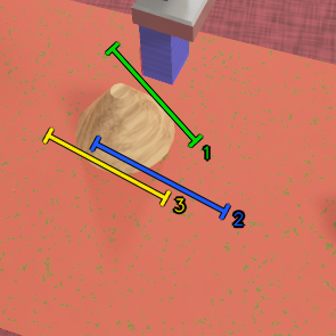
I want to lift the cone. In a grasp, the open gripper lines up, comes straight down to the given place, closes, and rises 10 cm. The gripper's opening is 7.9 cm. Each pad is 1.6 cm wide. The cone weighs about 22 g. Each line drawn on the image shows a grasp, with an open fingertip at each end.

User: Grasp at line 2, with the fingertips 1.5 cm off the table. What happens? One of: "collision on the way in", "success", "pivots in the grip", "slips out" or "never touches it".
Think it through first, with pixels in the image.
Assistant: Open fingertips: [95, 143] and [224, 211]
Way in: a finger hits the cone at [102, 126].
Answer: collision on the way in
